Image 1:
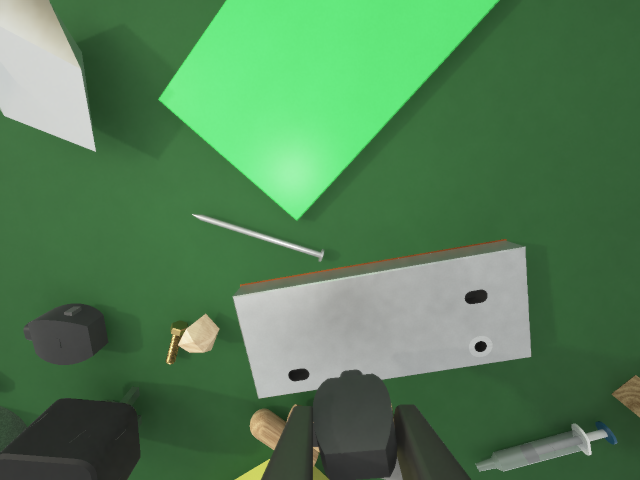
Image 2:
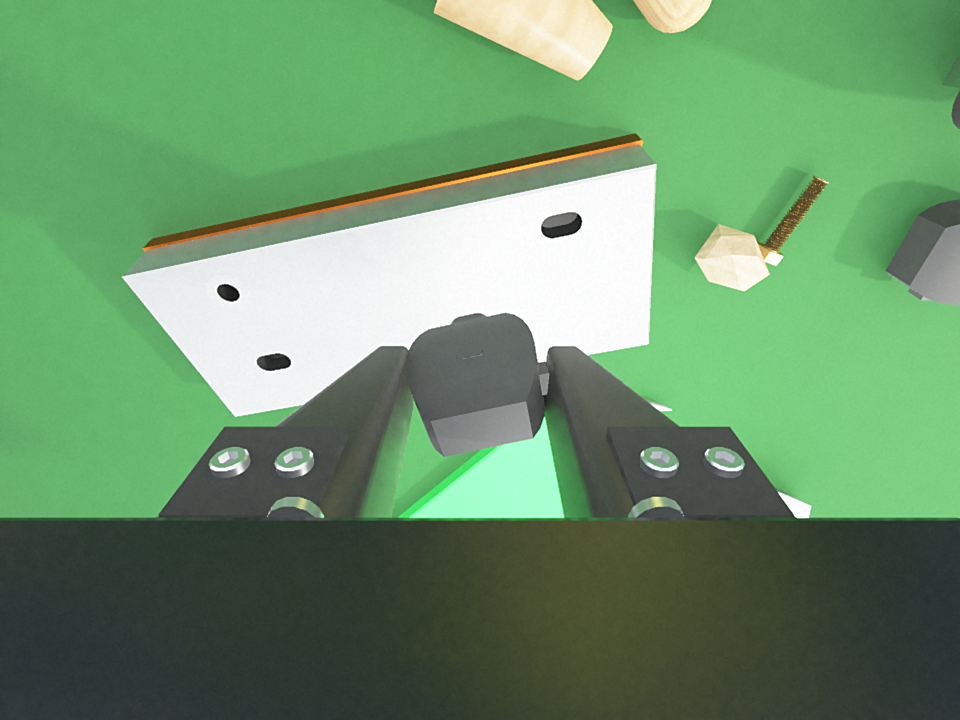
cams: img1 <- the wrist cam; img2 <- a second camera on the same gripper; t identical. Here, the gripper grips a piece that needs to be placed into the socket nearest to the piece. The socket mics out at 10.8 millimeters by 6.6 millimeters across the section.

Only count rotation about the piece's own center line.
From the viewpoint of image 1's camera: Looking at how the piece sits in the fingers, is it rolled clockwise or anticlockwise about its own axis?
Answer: Anticlockwise
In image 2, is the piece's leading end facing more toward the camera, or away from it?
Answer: Away
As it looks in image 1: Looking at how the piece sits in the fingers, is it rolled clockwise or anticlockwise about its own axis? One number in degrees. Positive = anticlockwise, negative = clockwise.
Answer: +11
